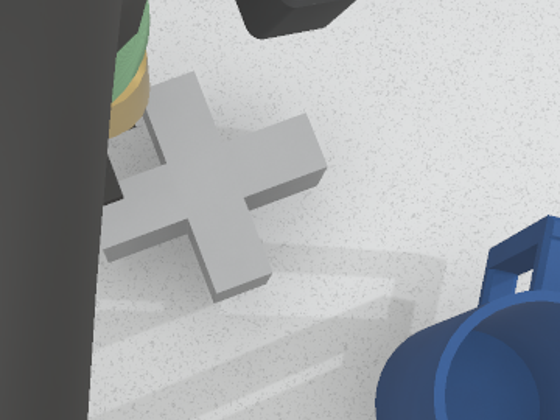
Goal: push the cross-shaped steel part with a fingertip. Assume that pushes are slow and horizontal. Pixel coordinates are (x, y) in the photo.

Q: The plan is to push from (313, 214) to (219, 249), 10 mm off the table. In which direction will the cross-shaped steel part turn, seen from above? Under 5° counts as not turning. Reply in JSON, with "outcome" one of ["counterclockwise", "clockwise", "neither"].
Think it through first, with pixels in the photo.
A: In the photo, it goes mostly left.
The center of mass is at (204, 190). Projected to the push's height, it's at (203, 194).
The push's line passes below the center of mass.
Pushing left, below the center of mass, turns it clockwise.
Answer: {"outcome": "clockwise"}
